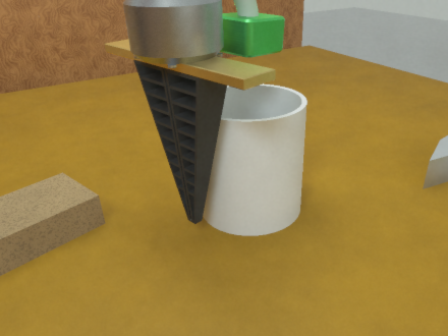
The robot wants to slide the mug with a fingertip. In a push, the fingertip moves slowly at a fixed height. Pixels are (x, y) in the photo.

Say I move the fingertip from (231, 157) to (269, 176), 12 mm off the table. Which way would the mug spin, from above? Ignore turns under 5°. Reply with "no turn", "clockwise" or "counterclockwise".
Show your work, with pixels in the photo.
In the photo, it goes mostly right.
The center of mass is at (246, 162). Projected to the push's height, it's at (247, 190).
The push's line passes above the center of mass.
Pushing right, above the center of mass, turns it clockwise.
Answer: clockwise
